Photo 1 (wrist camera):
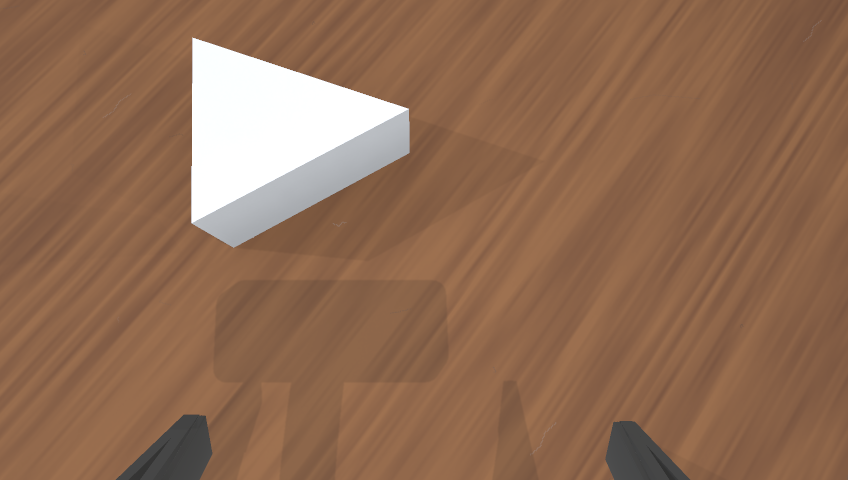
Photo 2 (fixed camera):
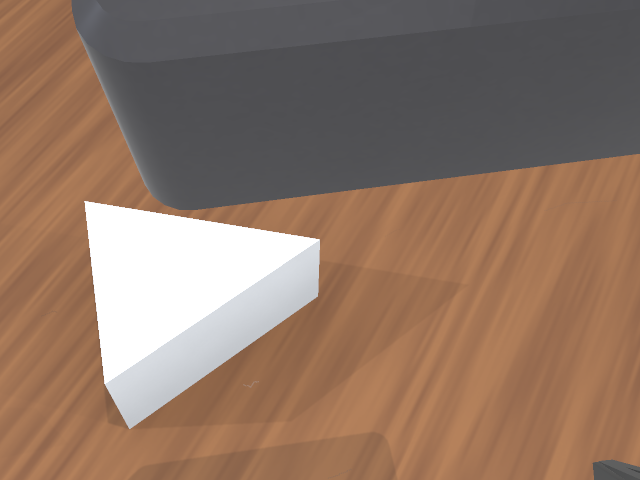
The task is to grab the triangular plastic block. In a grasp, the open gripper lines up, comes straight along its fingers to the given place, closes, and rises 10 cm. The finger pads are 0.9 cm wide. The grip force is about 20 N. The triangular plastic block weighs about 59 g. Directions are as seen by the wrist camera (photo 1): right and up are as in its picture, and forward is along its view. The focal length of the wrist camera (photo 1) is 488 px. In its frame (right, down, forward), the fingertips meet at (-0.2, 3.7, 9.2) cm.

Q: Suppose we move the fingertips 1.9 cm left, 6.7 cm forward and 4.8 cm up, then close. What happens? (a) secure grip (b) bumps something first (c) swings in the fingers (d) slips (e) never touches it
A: b

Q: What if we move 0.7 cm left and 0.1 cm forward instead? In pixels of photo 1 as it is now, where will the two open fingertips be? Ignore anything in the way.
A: (173, 431) and (567, 437)

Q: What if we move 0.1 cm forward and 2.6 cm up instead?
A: (212, 292) and (606, 300)

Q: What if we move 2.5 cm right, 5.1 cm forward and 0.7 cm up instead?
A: (372, 341) and (628, 346)

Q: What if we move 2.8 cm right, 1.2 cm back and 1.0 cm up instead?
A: (349, 403) and (807, 411)

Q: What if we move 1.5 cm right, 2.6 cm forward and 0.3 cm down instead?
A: (320, 404) and (630, 409)

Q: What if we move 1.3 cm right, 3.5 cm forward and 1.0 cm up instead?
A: (318, 341) and (605, 346)

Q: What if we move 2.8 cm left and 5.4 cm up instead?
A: (58, 145) and (459, 156)

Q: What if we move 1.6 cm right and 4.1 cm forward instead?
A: (336, 373) and (610, 378)
